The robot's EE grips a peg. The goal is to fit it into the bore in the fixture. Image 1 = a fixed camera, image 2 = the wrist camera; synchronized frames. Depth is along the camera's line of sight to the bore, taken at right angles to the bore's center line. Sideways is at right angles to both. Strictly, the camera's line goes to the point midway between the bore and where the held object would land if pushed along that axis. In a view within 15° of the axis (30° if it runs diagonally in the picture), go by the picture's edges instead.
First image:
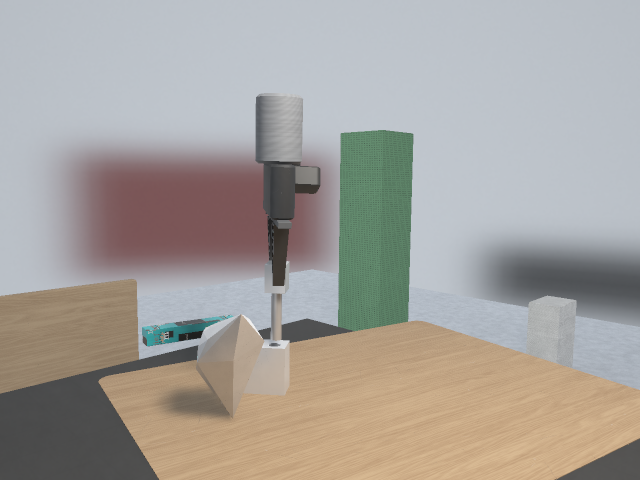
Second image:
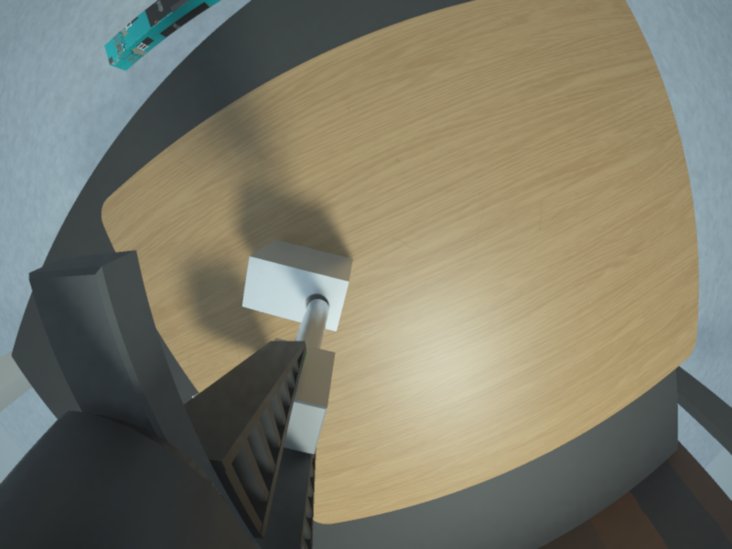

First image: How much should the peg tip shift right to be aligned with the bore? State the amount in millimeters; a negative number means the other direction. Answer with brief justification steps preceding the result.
Leading end at [276, 338], bore at [274, 344]
Gap along the axis ≈ 6.3 mm
Pushed straight in, it lands at [276, 344]
Its miss has a component of 1.3 px right
Scale that way ≈ 0.93 px/mm
Offset = 1.3 / 0.93 = 1.4 mm
=> -1.4
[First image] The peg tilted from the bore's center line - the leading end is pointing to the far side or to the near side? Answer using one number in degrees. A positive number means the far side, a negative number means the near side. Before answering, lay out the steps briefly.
If it were straight, the peg would be seen about 73° from end-on
It's seen about 70° from end-on
Its back end leans 73 - 70 = 3° to the near side, so its leading end points to the far side
=> 3
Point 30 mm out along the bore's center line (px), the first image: [274, 317]
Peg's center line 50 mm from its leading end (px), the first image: [276, 293]
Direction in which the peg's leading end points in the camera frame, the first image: [-0.03, 0.99, 0.16]
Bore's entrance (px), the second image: [317, 305]
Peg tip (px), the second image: [318, 309]
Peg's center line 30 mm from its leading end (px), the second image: [309, 338]
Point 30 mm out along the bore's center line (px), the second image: [307, 329]
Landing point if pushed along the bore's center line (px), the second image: [319, 305]
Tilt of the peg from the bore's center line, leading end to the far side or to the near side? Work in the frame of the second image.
Near side
